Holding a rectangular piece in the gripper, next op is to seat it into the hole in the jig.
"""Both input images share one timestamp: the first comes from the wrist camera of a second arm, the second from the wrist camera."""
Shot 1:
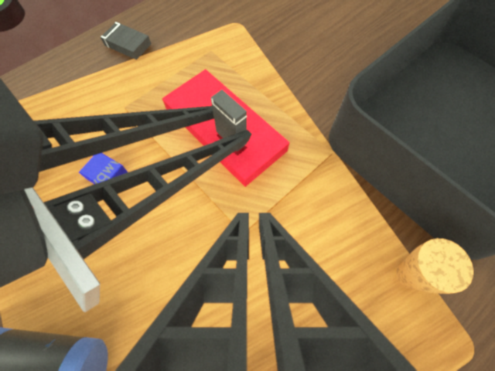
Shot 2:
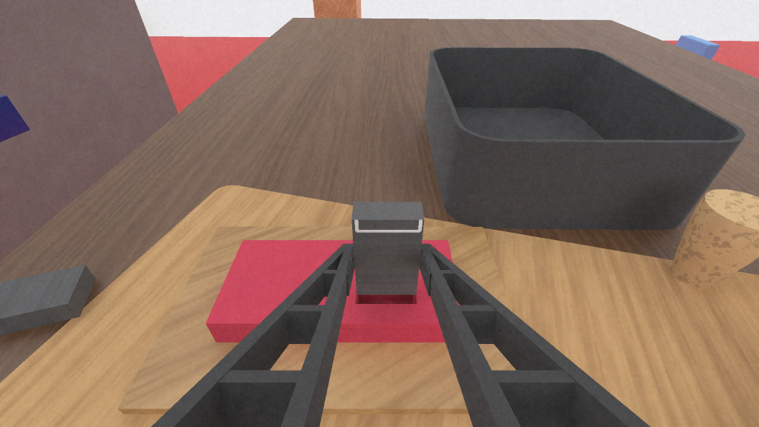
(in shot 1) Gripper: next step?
It's lined up and straight, so push it straight in.
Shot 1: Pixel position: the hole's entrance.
(231, 141)
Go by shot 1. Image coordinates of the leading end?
(231, 137)
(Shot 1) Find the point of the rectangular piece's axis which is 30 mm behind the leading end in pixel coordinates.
(229, 111)
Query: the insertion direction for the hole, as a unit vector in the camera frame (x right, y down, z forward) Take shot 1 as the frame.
[0.00, 0.41, 0.91]
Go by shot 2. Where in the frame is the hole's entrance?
(386, 292)
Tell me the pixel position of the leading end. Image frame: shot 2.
(386, 285)
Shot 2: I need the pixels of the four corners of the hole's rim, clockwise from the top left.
(357, 282), (414, 282), (416, 303), (356, 303)
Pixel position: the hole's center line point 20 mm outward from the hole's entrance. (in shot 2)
(386, 258)
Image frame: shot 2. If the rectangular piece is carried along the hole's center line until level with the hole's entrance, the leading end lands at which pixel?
(386, 292)
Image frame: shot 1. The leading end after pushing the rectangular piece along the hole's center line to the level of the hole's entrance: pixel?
(231, 141)
